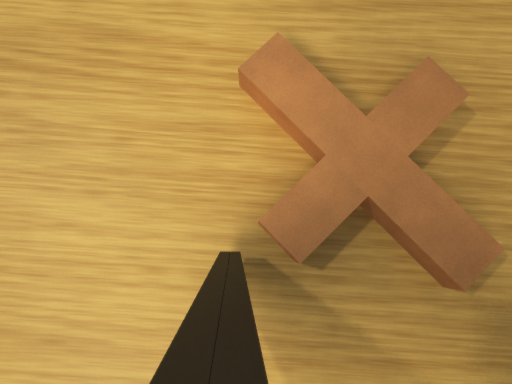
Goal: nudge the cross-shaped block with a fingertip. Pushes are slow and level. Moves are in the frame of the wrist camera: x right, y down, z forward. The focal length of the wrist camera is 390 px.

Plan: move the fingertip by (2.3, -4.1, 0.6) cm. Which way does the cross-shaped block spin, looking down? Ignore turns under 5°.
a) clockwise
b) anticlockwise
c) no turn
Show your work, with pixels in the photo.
The push goes from (230, 265) to (280, 176).
In the photo, it goes mostly up.
The center of mass is at (361, 160).
The push's line passes left of the center of mass.
Pushing up, left of the center of mass, turns it clockwise.
Answer: a
